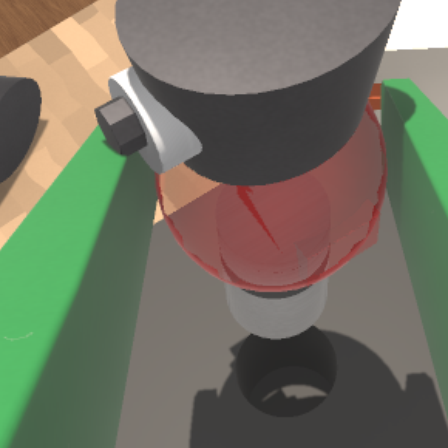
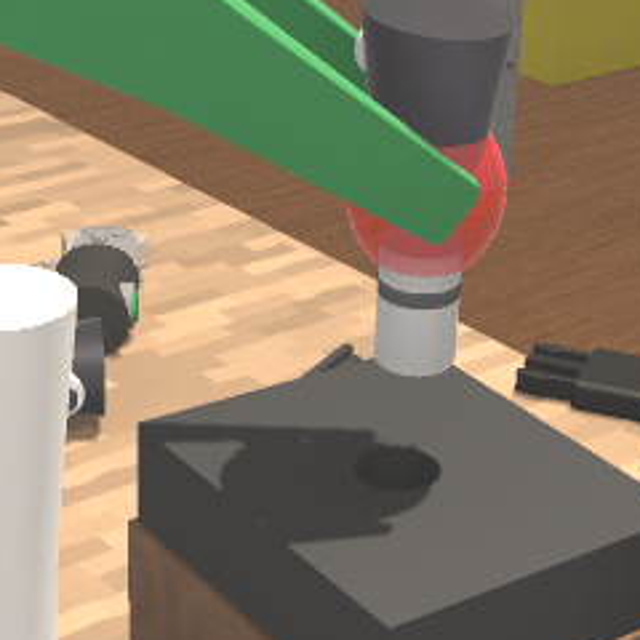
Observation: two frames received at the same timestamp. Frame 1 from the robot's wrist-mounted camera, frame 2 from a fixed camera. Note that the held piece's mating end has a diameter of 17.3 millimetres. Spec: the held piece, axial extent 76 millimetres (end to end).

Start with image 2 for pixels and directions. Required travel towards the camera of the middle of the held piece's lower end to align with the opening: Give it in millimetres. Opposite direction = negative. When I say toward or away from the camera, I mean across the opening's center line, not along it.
0.3
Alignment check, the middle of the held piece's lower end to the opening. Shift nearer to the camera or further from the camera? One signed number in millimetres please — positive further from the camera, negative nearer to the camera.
-0.3
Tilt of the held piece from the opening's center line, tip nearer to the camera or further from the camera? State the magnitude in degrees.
Further, 2 degrees
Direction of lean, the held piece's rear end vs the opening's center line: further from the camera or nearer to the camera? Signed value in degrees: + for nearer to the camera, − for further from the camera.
2
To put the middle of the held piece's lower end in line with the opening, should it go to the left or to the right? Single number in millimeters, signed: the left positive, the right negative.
2.3
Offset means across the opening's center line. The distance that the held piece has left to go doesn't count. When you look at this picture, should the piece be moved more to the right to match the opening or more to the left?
left
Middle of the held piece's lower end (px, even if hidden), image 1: x=276, y=292
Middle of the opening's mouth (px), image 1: x=286, y=366
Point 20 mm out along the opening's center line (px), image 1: x=279, y=322
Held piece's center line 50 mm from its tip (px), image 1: x=269, y=123
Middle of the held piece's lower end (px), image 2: x=414, y=357
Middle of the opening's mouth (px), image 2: x=396, y=468
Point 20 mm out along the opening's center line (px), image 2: x=401, y=386
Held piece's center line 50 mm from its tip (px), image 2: x=428, y=138
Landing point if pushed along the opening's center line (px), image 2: x=407, y=468
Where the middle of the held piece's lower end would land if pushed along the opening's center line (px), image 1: x=285, y=354
